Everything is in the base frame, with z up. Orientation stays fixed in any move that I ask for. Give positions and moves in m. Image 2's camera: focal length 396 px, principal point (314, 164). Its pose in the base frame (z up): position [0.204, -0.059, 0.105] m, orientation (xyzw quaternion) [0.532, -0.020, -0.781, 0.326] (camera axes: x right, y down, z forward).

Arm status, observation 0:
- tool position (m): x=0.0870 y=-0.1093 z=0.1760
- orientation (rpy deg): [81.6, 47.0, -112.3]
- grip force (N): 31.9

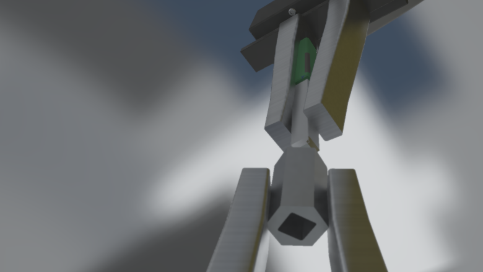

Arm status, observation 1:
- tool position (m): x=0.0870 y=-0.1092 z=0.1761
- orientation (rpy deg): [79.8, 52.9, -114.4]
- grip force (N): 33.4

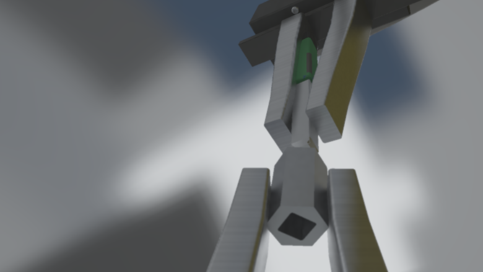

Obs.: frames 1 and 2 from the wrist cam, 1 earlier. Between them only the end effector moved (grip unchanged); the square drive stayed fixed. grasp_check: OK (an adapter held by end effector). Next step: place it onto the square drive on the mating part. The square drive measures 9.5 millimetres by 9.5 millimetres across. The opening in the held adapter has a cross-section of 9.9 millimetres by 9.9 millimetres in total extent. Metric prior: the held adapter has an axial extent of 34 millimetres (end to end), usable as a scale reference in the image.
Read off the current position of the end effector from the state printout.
x=0.0870 y=-0.1092 z=0.1761
